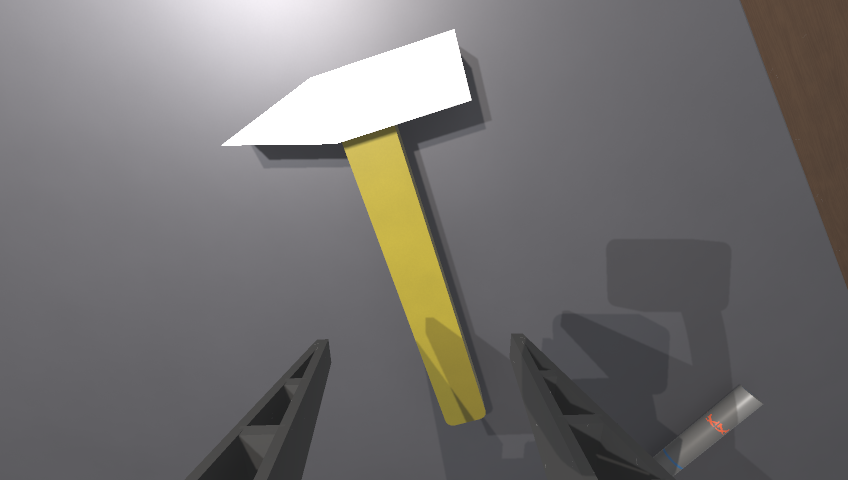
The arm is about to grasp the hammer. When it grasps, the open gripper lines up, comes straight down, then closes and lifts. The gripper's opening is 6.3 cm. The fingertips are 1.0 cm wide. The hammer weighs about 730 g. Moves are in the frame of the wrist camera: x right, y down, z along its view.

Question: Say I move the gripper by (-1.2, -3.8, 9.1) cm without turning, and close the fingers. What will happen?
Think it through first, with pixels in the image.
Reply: Open fingertips: (346, 241) and (454, 238)
Their height above the table: 0.6 cm
Way in: clear.
The fingers overlap it by 1.7 cm from their tips.
Width at the pads: 3.0 cm
Once gripped, the pads press on it about 10° from head-on.
Weight: about 730 g
Center of mass: (373, 120), 6.9 cm horizontally from the middle of where it's gripped
That's more twist than the pads can resist.
Answer: It swings in the fingers, since they grip too far from its center of mass.

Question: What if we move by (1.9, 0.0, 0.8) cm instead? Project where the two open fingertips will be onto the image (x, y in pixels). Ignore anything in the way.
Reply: (387, 345) and (557, 339)

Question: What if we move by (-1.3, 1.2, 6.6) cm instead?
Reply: (335, 337) and (456, 333)
